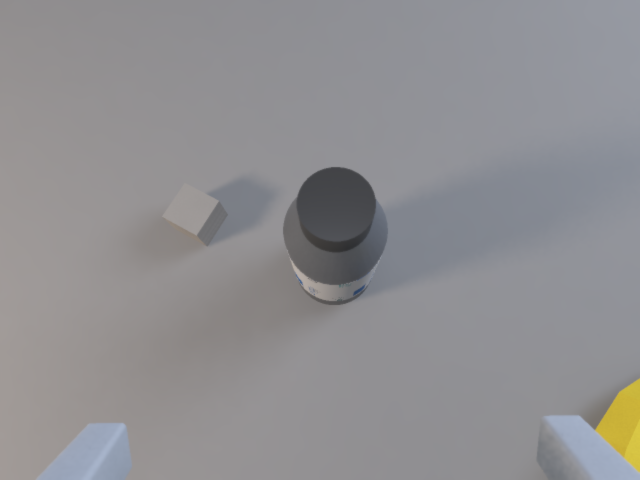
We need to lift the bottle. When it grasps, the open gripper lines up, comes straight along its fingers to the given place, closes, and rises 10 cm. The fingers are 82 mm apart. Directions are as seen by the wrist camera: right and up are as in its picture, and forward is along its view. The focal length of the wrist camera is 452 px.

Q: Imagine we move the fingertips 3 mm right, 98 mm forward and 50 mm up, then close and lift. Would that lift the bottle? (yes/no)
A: yes

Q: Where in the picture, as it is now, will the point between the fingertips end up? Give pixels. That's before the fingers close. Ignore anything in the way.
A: (332, 218)

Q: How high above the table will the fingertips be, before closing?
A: 68 mm

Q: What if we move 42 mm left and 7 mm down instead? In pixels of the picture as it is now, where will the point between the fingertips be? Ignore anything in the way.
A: (122, 476)
